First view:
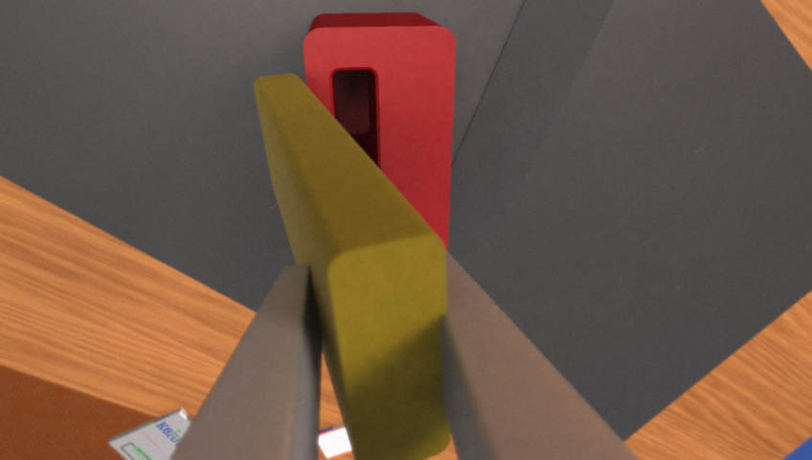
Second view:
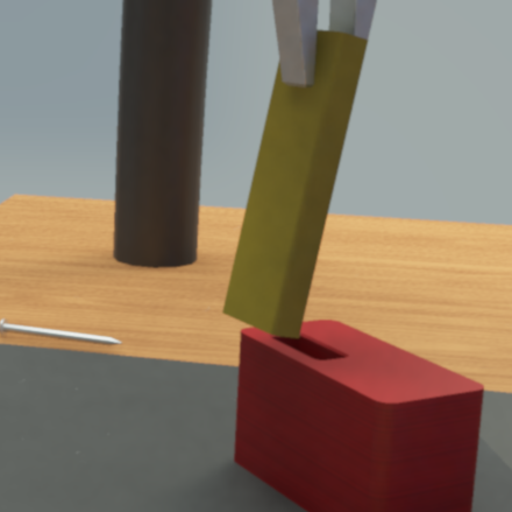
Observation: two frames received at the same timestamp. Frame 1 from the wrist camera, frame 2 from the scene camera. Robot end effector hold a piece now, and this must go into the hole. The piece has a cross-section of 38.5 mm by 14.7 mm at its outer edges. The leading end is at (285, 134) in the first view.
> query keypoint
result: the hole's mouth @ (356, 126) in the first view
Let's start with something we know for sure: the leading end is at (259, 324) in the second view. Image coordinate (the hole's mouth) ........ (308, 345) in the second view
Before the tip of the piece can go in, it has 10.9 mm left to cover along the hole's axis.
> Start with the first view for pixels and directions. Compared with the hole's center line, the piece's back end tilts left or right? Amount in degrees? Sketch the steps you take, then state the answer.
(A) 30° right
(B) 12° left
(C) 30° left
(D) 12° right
Leading end at (285, 134)
50 mm back along its center line: (310, 186)
If it were straight, that would be at (268, 192)
The difference has a component of 41.5 px right
At about 4.14 px/mm, that's 41.5 / 4.14 = 10.0 mm
Its back end leans asin(10.0 / 50) = 12° that way, so its leading end points left
=> D
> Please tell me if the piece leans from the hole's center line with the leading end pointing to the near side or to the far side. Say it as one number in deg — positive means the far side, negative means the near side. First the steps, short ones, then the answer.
Leading end at (285, 134)
50 mm back along its center line: (310, 186)
If it were straight, that would be at (268, 192)
The difference has a component of 7.6 px to the near side
At about 3.74 px/mm, that's 7.6 / 3.74 = 2.0 mm
Its back end leans asin(2.0 / 50) = 2° that way, so its leading end points to the far side
=> 2
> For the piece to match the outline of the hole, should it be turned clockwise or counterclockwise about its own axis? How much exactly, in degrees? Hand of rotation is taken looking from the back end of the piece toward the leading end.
clockwise, 3°
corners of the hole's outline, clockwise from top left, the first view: (331, 70), (375, 69), (378, 176), (338, 178)
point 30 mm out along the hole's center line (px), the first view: (359, 153)
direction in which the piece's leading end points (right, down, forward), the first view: [-0.32, -0.42, 0.85]
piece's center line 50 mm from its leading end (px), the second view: (287, 205)
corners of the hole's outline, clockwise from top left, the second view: (268, 335), (297, 331), (349, 356), (319, 360)
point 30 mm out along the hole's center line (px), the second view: (312, 275)
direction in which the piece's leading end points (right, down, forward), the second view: [-0.22, 0.97, 0.11]
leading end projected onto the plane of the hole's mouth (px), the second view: (258, 350)
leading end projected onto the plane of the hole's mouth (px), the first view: (288, 125)
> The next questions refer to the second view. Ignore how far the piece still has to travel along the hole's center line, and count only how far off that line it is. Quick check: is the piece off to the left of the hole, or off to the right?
It's off to the left.
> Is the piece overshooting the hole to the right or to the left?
left
